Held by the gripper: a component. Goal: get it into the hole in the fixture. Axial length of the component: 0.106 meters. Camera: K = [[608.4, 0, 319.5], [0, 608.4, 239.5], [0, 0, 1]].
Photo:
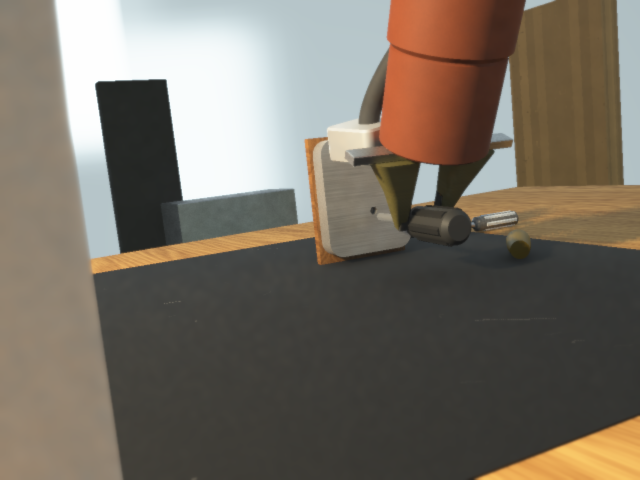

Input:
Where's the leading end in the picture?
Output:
(379, 216)

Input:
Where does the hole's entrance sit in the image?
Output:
(373, 210)

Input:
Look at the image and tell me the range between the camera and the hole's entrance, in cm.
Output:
47.5 cm

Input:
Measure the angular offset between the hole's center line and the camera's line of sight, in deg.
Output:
27°

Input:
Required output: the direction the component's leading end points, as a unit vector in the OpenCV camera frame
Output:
[-0.36, -0.10, 0.93]

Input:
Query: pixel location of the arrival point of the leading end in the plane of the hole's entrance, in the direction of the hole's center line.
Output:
(374, 215)

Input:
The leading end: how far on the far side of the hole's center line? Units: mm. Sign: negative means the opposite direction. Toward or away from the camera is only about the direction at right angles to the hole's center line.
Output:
+0.9

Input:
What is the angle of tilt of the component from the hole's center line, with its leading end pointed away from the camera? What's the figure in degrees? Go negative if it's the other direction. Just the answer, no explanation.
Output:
+1

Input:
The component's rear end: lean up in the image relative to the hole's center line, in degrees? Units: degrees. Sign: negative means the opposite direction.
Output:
-1

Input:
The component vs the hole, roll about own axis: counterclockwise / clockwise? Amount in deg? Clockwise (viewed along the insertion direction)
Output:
Can't tell exactly from this view: somewhere between 29° clockwise and 6° counterclockwise. A closer look or another angle would help.
